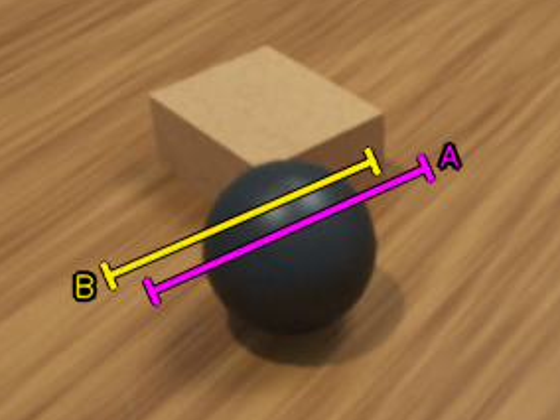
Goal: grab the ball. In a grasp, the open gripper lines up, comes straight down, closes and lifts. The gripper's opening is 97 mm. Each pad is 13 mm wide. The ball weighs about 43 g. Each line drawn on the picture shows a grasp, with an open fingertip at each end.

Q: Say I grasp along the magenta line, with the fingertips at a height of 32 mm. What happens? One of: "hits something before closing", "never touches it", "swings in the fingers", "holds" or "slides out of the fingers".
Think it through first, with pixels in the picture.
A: Open fingertips: (151, 291) and (426, 168)
Way in: clear.
The fingers overlap it by 20 mm from their tips.
Width at the pads: 49 mm
Once gripped, the pads press on it about 10° from head-on.
Weight: about 43 g
Center of mass: (289, 246), 0 mm horizontally from the middle of where it's gripped
The pads can hold that.
Answer: holds
